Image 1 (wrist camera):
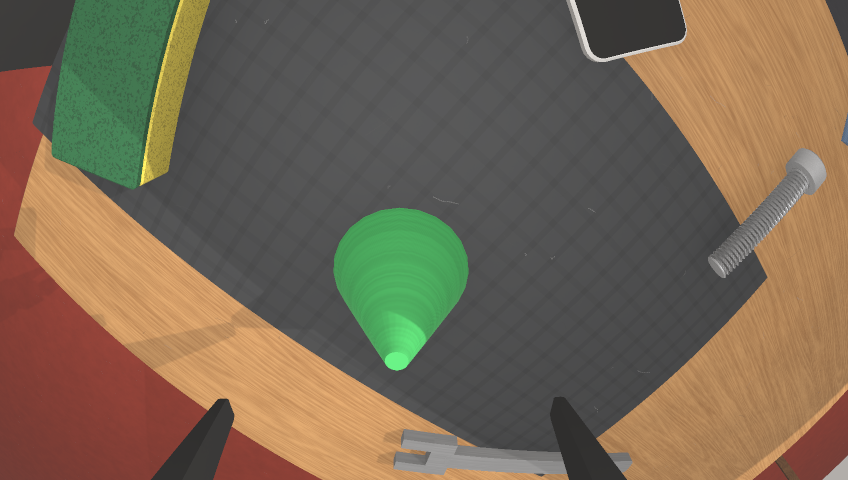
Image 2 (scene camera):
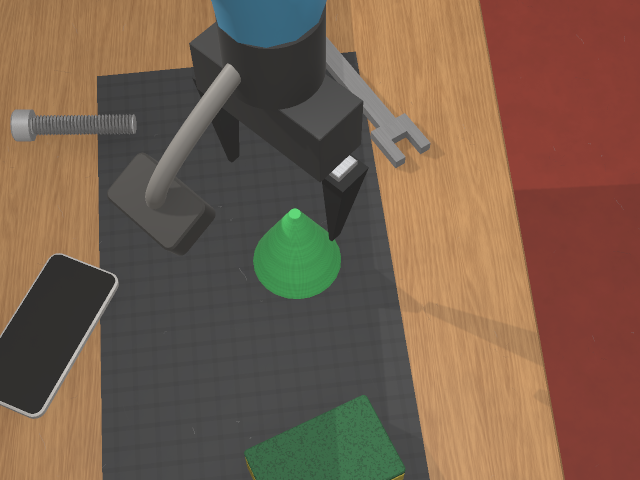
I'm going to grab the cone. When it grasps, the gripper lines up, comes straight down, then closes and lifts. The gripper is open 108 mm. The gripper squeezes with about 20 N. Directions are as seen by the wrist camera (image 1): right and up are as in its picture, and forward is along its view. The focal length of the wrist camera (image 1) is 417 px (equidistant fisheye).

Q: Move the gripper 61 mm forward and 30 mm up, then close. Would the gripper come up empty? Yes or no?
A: Yes

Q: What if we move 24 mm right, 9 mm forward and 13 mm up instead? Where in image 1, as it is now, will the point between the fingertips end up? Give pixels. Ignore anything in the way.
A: (460, 367)

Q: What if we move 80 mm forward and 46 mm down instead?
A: (402, 431)

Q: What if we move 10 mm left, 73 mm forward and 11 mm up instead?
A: (380, 333)
